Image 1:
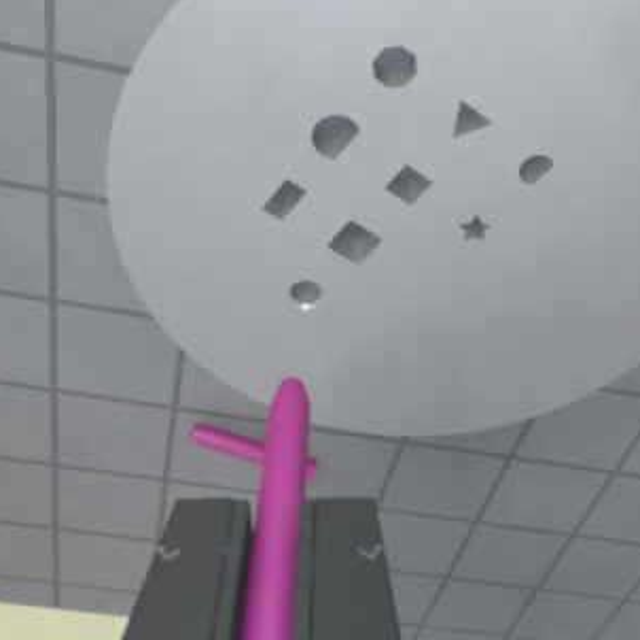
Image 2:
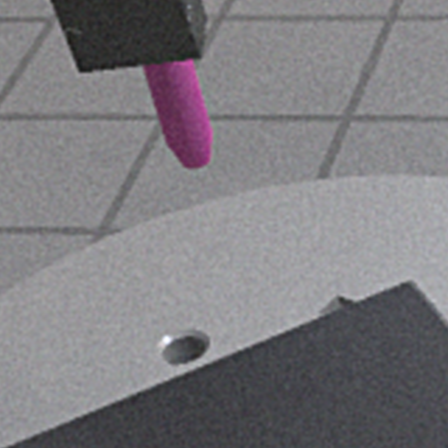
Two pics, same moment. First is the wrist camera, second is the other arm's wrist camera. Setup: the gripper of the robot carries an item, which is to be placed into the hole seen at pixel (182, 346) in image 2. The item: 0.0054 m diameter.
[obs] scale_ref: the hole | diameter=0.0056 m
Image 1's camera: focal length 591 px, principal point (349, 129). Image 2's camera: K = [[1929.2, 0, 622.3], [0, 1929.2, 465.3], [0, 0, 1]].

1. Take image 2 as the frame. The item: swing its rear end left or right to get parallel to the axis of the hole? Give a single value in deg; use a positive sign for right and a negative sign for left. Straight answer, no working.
0
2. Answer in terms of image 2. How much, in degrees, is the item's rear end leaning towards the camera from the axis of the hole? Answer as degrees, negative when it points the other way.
0
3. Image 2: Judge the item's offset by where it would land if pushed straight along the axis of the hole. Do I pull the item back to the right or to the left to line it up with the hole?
left
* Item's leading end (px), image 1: (292, 386)
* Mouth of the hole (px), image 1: (306, 295)
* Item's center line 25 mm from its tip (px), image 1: (272, 593)
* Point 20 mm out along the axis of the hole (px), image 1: (297, 385)
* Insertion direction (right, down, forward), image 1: [0.00, -0.45, 0.89]
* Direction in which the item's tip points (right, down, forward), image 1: [-0.01, -0.46, 0.89]
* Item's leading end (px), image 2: (196, 160)
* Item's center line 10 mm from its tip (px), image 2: (174, 86)
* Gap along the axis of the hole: 26.9 mm
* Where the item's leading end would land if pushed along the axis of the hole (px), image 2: (247, 340)
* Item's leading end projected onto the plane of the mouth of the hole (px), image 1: (305, 260)
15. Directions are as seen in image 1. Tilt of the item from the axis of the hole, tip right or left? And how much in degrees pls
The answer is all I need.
Left, 1°
